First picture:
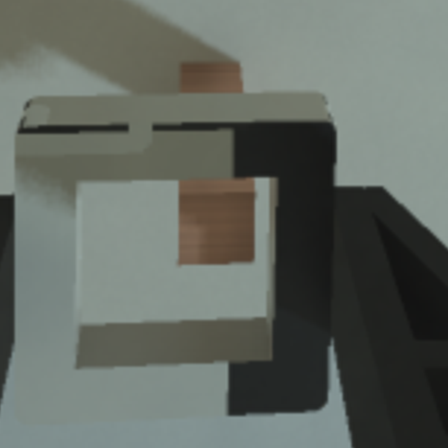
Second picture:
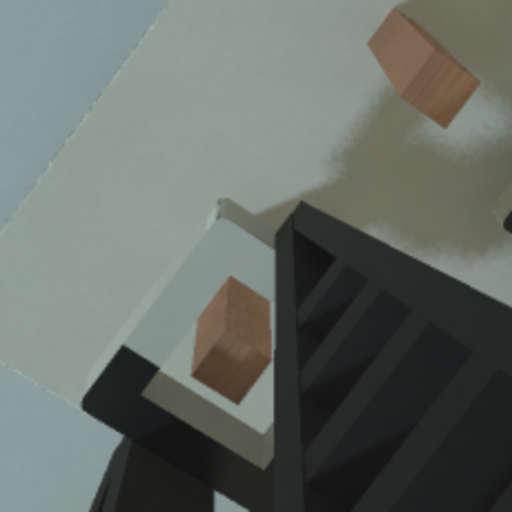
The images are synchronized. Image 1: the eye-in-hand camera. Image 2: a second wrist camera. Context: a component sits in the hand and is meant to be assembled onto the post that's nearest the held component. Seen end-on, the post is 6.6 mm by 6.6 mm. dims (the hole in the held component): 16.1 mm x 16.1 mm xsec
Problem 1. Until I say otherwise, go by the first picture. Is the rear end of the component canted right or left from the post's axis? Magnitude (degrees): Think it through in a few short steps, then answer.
Leading end at (175, 234)
10 mm back along its center line: (175, 298)
If it were straight, that would be at (174, 298)
The difference has a component of 1.0 px right
At about 12.84 px/mm, that's 1.0 / 12.84 = 0.1 mm
Its rear end leans asin(0.1 / 10) = 1° that way, so its leading end points left
Answer: right, 1°
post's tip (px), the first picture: (216, 228)
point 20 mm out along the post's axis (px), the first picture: (223, 368)
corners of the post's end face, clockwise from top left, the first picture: (178, 193), (255, 191), (253, 263), (177, 265)
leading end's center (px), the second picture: (247, 343)
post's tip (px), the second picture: (231, 368)
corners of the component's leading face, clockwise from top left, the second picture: (221, 192), (404, 314), (272, 487), (86, 374)
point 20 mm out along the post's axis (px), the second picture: (226, 483)
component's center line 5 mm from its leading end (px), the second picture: (247, 367)
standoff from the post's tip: 0.3 mm
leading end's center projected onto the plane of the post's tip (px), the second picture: (247, 342)
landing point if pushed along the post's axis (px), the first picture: (175, 232)
